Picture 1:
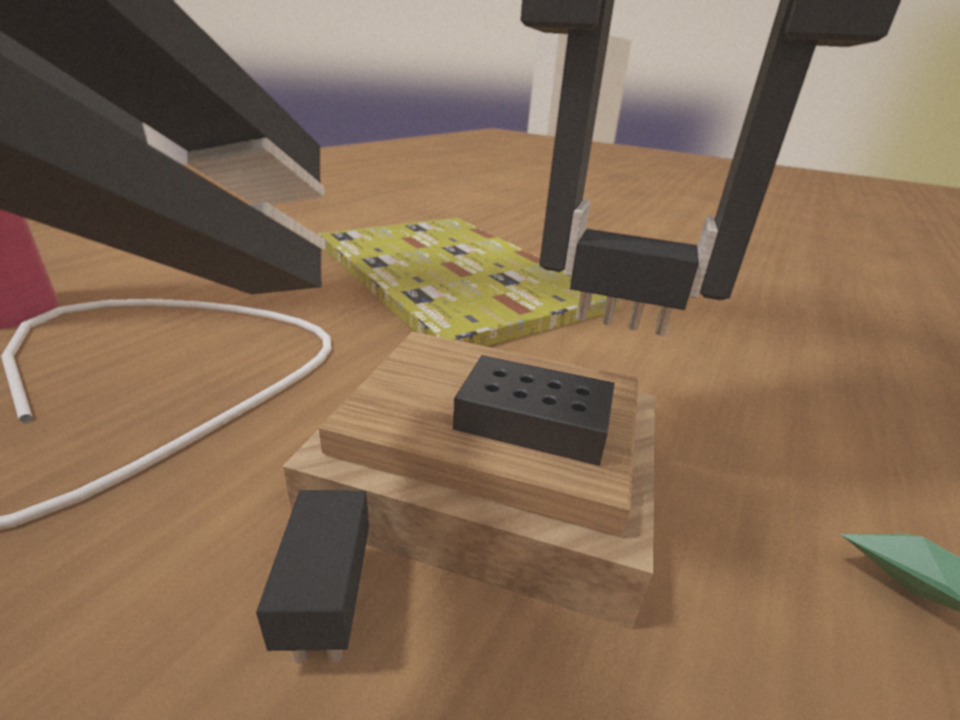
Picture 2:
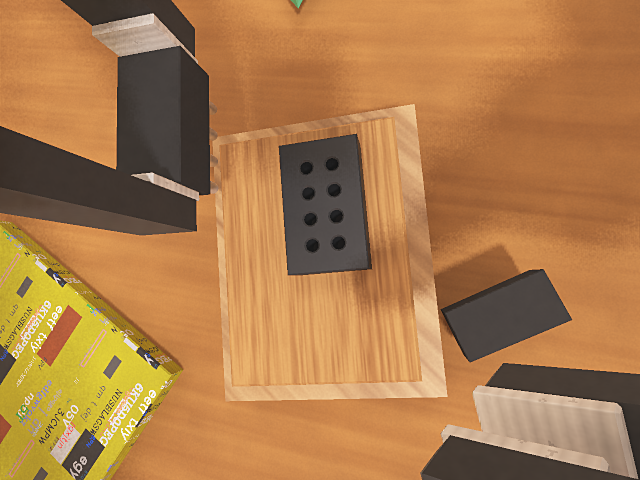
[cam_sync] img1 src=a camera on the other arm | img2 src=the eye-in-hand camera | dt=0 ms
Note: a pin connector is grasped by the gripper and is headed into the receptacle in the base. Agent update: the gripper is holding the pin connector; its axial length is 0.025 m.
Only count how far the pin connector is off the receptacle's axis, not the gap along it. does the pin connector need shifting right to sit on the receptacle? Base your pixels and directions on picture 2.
yes
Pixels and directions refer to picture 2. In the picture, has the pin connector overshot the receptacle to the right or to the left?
It has overshot to the left.
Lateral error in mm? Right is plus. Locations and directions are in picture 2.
-34.9 mm
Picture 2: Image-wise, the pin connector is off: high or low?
High
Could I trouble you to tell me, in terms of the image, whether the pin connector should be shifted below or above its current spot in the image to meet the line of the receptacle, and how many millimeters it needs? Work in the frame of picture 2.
Below, 15.9 mm
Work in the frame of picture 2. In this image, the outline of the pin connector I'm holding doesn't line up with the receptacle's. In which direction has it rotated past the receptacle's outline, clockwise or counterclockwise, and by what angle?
Clockwise, 2°.
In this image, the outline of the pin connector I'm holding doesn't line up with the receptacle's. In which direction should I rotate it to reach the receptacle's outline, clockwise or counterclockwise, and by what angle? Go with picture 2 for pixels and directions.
Counterclockwise, 2°.
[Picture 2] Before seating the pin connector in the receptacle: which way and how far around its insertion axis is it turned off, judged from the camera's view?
clockwise 2°
